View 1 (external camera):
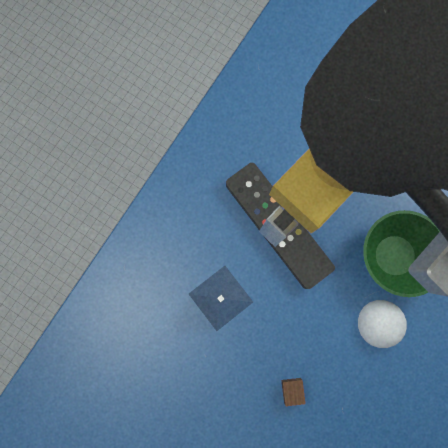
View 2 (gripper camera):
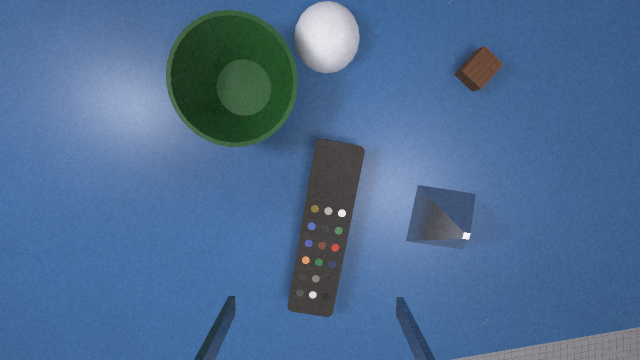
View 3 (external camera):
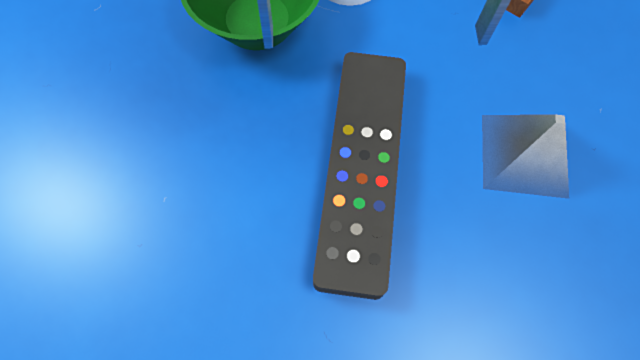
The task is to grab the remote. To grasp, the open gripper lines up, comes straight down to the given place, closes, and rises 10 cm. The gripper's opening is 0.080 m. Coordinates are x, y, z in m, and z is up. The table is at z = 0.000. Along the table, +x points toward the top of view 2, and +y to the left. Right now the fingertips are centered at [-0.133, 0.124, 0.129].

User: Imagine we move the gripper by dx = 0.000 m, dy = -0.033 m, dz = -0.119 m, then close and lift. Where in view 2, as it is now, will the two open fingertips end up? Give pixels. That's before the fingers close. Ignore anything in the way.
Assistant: [308, 227] and [397, 228]

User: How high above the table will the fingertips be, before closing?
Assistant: 0.010 m

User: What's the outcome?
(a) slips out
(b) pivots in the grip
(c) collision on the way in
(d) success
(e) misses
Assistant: c
